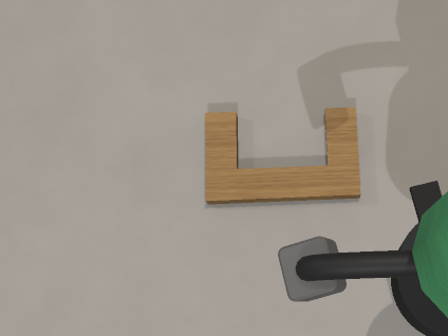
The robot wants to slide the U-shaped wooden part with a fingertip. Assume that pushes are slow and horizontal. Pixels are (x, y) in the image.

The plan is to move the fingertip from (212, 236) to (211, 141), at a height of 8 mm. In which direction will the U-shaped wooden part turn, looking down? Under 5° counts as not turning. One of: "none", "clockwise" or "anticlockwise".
clockwise

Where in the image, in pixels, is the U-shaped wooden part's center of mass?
(282, 164)

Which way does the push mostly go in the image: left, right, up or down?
up
